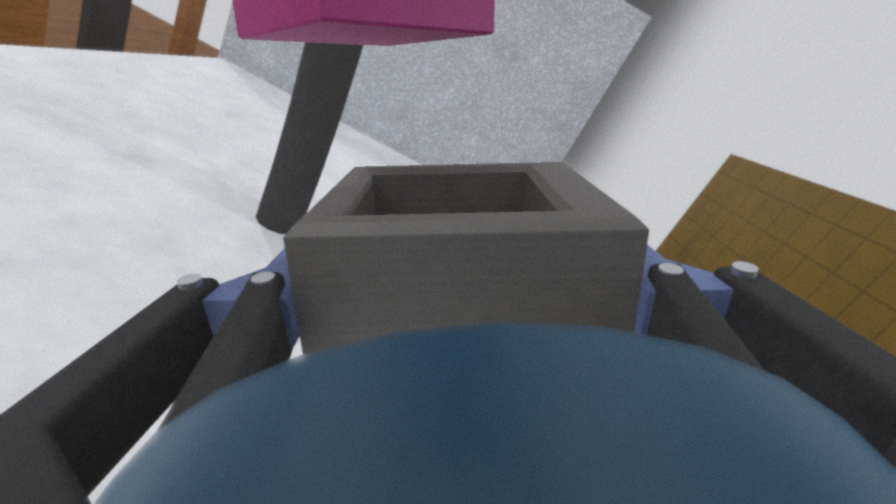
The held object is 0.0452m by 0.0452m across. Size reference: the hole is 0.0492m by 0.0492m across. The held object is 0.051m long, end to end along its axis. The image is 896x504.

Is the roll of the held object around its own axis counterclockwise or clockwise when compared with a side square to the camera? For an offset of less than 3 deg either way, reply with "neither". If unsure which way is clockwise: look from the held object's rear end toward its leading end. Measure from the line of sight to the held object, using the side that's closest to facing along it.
Counterclockwise

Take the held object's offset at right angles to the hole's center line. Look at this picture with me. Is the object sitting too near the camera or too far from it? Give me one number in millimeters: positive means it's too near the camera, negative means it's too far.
-6 mm

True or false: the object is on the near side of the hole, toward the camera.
False

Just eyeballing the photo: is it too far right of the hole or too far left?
It's too far left.

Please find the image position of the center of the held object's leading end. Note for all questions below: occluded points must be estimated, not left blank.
(364, 37)

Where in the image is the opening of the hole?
(448, 184)

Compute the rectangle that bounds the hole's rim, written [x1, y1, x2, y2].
[335, 165, 563, 213]

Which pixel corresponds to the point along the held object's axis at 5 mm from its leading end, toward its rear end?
(362, 14)

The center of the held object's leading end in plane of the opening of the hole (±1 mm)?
No

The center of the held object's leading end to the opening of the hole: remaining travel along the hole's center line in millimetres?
36 mm

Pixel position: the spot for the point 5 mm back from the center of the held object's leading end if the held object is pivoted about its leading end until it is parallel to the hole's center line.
(362, 14)

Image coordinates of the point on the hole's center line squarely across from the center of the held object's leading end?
(445, 33)

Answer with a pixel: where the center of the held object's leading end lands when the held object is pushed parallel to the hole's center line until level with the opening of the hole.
(376, 182)
